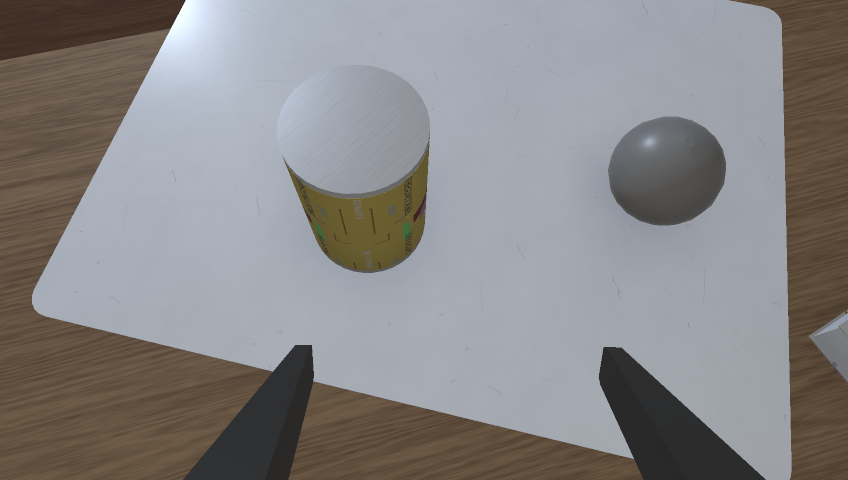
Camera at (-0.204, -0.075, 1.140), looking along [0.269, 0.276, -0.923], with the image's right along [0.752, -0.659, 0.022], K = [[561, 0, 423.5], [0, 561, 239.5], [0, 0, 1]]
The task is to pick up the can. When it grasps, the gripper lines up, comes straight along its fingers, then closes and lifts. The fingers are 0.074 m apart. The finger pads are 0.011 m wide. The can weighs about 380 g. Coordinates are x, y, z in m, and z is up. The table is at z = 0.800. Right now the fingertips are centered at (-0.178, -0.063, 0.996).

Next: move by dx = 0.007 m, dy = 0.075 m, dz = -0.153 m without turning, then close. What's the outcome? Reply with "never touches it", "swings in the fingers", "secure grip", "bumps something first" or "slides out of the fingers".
never touches it

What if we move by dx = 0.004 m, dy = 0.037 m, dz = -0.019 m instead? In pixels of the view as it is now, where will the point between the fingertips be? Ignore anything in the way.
(379, 272)

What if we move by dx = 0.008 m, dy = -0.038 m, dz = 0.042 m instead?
(661, 454)

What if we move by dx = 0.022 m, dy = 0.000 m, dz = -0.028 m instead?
(501, 332)

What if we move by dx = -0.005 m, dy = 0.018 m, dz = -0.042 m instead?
(399, 352)

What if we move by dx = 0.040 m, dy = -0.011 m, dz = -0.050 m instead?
(552, 336)

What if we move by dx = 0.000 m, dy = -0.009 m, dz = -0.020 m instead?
(472, 397)
